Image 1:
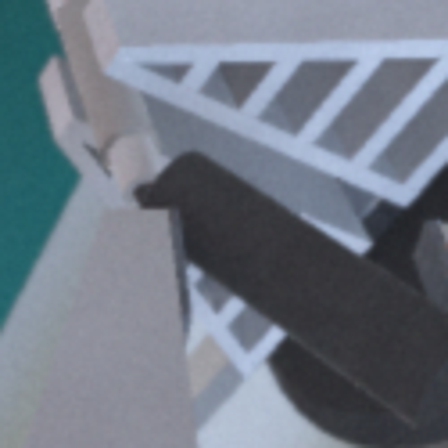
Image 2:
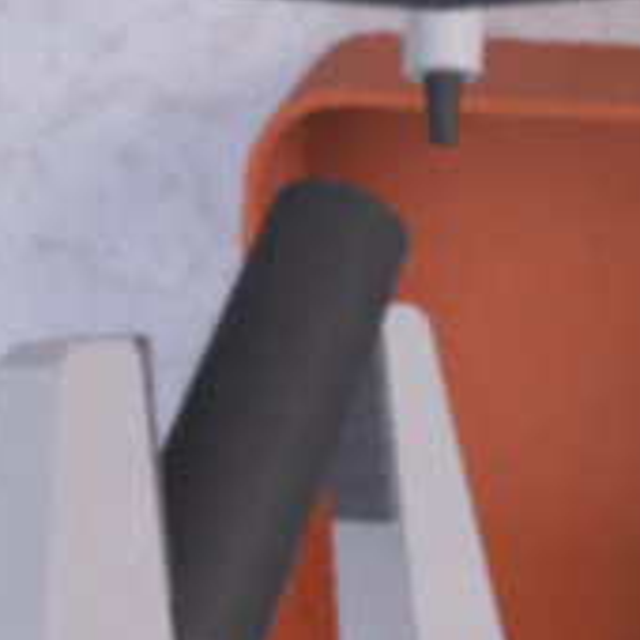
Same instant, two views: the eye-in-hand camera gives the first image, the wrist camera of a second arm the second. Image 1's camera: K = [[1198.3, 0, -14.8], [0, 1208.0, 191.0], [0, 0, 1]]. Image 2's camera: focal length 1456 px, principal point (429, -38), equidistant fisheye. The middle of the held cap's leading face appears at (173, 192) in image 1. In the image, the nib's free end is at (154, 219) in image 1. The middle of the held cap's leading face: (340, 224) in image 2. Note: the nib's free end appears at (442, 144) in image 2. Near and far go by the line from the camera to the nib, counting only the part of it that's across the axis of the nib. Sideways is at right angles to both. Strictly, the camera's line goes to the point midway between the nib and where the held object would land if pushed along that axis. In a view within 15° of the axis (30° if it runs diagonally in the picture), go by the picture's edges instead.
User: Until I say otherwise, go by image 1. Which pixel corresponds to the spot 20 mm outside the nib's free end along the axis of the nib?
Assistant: (198, 341)
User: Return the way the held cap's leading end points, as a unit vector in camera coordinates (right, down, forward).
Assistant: [-0.63, -0.49, 0.60]
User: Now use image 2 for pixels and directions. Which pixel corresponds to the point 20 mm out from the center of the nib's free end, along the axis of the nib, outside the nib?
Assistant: (442, 423)
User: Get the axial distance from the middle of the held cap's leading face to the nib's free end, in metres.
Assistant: 0.0052 m
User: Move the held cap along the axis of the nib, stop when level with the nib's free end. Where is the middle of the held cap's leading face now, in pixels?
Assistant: (342, 156)
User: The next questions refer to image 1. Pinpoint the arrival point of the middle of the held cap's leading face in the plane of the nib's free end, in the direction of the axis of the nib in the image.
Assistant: (162, 163)
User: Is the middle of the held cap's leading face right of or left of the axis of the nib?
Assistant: Right
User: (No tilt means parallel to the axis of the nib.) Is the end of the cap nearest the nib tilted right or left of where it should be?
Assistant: left
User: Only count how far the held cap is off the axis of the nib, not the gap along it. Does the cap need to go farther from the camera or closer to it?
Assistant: Farther from the camera, by 7.9 mm.
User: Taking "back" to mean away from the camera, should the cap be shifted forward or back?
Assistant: back
